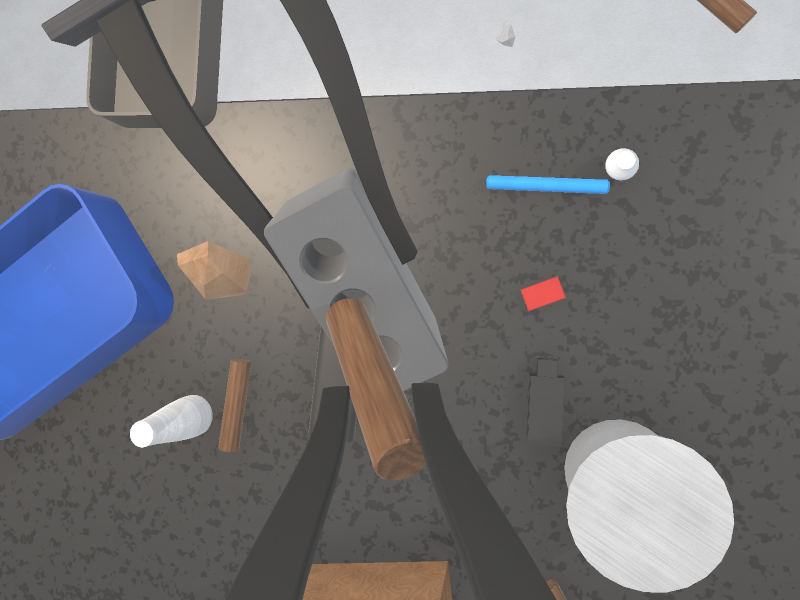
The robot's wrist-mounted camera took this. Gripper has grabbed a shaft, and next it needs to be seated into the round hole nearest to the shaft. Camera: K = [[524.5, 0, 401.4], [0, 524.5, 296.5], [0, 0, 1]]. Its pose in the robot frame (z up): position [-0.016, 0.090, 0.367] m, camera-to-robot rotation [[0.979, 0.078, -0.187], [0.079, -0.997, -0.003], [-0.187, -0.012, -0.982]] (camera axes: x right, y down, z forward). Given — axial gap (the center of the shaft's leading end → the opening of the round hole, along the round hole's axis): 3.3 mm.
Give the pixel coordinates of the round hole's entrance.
[352, 310]
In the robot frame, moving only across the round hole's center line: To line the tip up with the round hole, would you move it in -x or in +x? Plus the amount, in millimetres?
2.2 mm +x
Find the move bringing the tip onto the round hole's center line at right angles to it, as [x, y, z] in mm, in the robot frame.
[2.2, 0.7, -0.4]
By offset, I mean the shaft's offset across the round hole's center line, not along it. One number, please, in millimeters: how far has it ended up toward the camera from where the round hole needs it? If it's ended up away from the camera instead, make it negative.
-0.8 mm
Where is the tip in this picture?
[346, 315]
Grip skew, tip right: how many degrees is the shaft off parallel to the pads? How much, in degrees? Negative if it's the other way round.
-14.2
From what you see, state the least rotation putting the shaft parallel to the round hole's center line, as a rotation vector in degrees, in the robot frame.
[-12, -15, -2]
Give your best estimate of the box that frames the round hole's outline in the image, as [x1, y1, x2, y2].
[331, 290, 374, 329]
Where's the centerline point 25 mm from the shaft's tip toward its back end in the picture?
[363, 359]
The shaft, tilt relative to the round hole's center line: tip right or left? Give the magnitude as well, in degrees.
15.8° left
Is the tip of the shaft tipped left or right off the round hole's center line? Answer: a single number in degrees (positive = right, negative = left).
-15.8
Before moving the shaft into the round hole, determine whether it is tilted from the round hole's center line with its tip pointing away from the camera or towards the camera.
Towards
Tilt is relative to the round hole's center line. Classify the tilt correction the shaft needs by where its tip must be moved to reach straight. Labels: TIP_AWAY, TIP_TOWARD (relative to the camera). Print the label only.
TIP_AWAY
